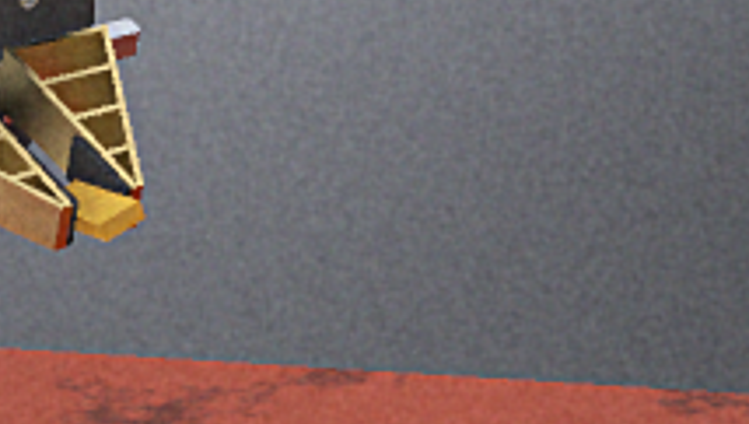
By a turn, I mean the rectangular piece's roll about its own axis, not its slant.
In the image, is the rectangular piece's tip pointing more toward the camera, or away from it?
Toward
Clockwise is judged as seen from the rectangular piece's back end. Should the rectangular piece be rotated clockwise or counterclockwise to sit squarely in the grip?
Counterclockwise
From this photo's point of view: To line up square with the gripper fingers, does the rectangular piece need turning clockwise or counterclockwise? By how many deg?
Clockwise, 15°
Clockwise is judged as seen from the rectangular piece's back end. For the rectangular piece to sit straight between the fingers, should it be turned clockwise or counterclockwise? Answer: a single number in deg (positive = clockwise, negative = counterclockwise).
-15
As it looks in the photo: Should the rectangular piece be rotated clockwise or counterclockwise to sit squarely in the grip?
Clockwise
